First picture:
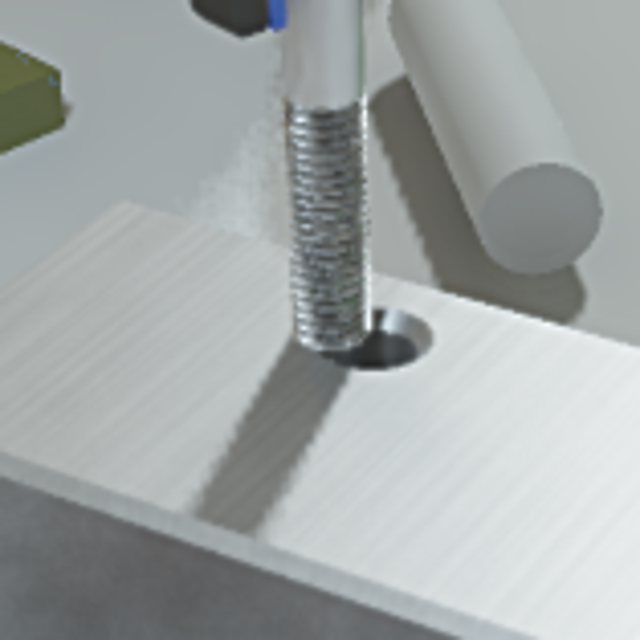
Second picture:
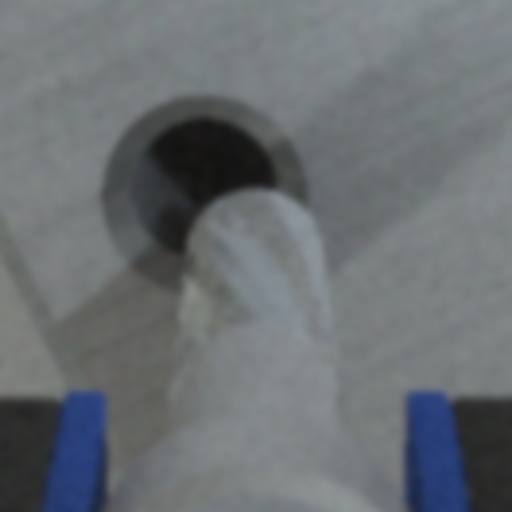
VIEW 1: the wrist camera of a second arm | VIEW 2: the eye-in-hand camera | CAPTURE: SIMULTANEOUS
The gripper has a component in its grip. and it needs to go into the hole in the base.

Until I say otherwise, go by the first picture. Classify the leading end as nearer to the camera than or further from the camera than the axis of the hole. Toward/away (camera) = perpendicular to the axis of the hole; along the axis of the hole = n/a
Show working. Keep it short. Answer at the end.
The first picture: leading end at (331, 331), hole at (374, 338)
The second picture: leading end at (255, 254), hole at (204, 196)
Let g be the gap along the axis, d the offset away from the first picture's camera, and s the offset to the right in the first picture
s ≈ -4.2 mm
In the first picture it looks 0.8 mm out along the axis: 0.85 g + 0.53 d = 0.8
In the second picture it looks 2.9 mm out along the axis: 0.24 g + 0.87 d - 0.43 s = 2.9
Solving: g = 0.2 mm, d = 1.2 mm
=> further

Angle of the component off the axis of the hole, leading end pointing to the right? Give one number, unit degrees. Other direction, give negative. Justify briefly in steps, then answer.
Leading end at (331, 331)
30 mm back along its center line: (322, 59)
If it were straight, that would be at (322, 58)
The difference has a component of 0.0 px to the right
At about 10.7 px/mm, that's 0.0 / 10.7 = 0.0 mm
Its back end leans asin(0.0 / 30) = 0° that way
=> 0

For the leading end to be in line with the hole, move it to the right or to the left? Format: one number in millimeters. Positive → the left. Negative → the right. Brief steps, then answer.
Leading end at (331, 331), hole at (374, 338)
Gap along the axis ≈ 0.2 mm
Pushed straight in, it lands at (331, 333)
Its miss has a component of 42.8 px to the left
Scale that way ≈ 10.15 px/mm
Offset = 42.8 / 10.15 = 4.2 mm
=> -4.2

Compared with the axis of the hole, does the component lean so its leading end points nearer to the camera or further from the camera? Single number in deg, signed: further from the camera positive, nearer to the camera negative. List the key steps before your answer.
If it were straight, the component would be seen about 58° from end-on
It's seen about 58° from end-on
Its back end leans 58 - 58 = 0°
=> 0

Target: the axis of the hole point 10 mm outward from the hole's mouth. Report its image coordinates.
(372, 250)

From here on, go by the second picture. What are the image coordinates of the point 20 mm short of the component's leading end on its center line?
(255, 362)

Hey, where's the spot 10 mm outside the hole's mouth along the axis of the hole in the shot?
(199, 242)

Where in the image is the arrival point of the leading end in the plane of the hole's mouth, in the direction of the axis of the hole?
(255, 253)

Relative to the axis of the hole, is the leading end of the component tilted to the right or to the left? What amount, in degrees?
0°
